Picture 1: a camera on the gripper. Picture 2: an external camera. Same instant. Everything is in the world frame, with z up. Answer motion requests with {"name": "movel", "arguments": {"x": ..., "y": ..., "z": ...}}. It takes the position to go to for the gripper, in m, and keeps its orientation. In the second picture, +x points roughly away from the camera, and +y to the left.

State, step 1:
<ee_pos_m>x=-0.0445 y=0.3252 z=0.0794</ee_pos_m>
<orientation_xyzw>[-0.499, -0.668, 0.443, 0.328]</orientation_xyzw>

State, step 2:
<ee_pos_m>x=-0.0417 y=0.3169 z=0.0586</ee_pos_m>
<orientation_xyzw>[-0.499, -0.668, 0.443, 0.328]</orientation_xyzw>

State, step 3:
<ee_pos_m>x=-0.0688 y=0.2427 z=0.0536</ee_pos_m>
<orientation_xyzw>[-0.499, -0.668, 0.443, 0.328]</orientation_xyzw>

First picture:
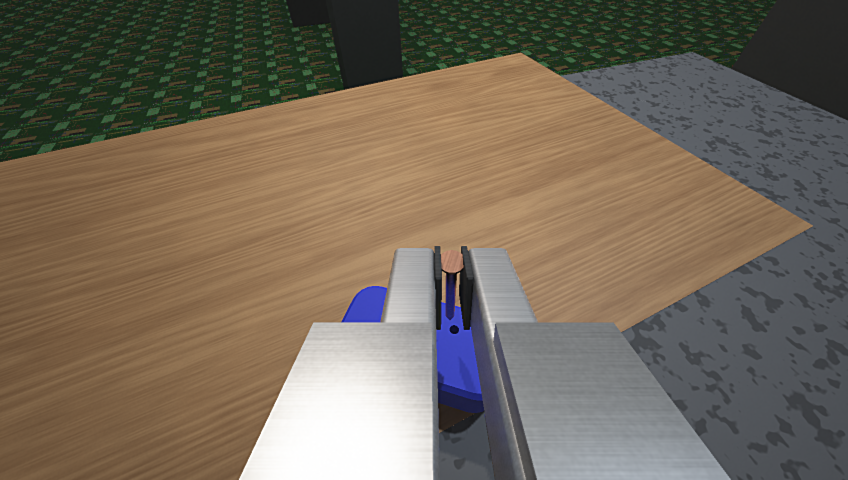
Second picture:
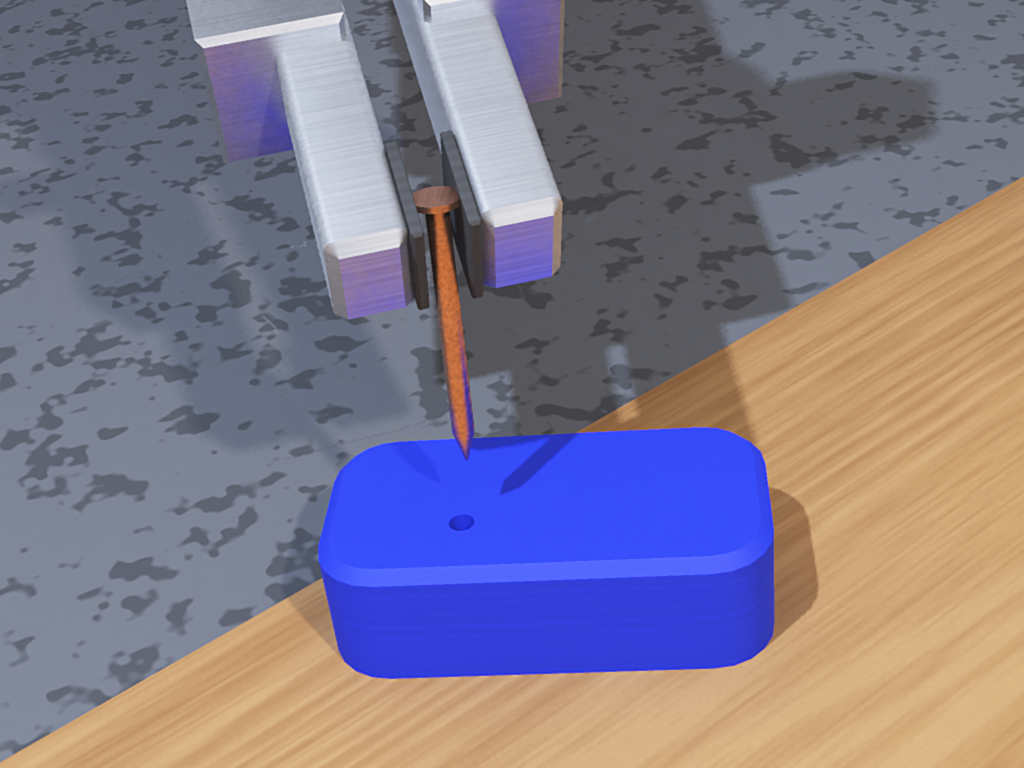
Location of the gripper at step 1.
x=-0.0445 y=0.3252 z=0.0794
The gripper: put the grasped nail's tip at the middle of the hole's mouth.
{"name": "movel", "arguments": {"x": -0.0704, "y": 0.2447, "z": 0.0427}}
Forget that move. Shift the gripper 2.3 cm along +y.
{"name": "movel", "arguments": {"x": -0.0688, "y": 0.2657, "z": 0.0536}}
